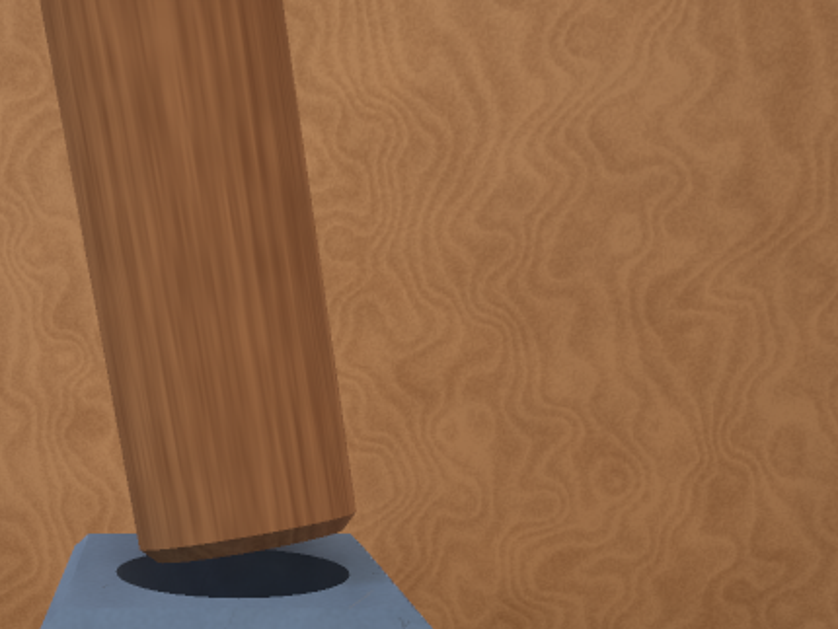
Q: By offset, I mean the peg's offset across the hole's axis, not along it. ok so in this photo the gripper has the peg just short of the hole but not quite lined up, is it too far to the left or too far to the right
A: too far to the right
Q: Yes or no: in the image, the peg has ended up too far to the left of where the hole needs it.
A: No
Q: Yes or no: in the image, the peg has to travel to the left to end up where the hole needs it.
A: Yes
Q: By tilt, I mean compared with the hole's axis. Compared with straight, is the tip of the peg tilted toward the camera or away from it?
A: The tip is tilted 7.1° toward the camera.
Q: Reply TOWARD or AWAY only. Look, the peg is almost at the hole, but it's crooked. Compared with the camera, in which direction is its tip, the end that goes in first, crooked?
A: TOWARD
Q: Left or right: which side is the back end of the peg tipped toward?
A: Left
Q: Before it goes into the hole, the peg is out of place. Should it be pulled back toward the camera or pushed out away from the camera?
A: Pulled back
